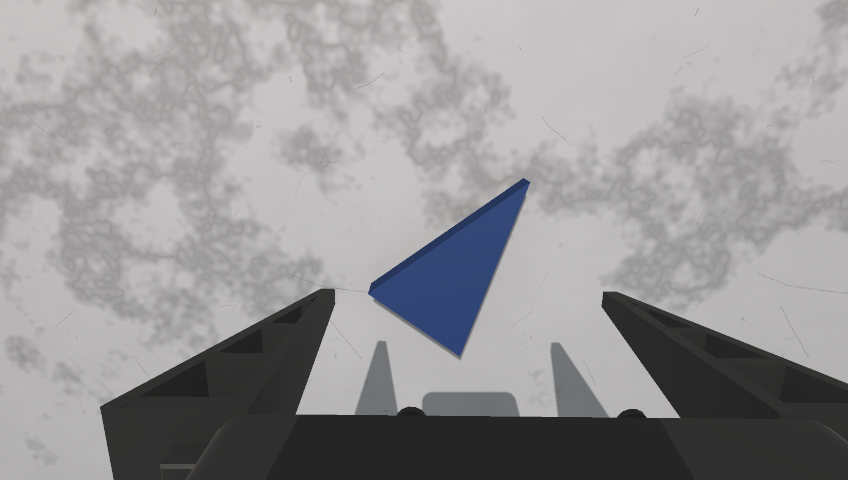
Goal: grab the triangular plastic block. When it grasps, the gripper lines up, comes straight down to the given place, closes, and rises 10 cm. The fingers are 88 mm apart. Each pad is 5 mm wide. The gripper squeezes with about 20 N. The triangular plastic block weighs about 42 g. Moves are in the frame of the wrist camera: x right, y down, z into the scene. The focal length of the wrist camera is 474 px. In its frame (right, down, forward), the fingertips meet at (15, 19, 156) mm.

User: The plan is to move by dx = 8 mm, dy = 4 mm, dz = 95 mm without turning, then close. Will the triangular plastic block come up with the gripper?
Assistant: No

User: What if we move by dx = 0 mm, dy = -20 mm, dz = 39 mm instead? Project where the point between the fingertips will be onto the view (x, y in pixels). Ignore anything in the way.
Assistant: (459, 236)

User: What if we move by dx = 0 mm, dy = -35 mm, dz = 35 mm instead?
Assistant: (460, 199)
